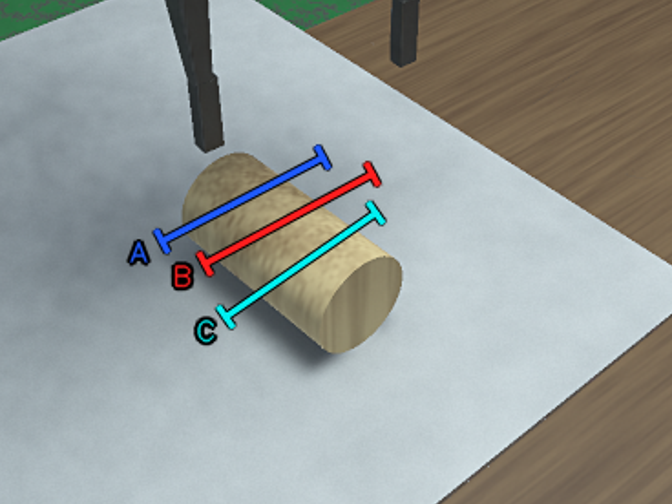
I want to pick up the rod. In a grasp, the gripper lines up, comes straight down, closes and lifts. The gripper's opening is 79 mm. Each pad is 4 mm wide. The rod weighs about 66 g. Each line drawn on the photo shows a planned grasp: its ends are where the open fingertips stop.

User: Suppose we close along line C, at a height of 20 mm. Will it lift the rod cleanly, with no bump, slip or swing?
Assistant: Yes
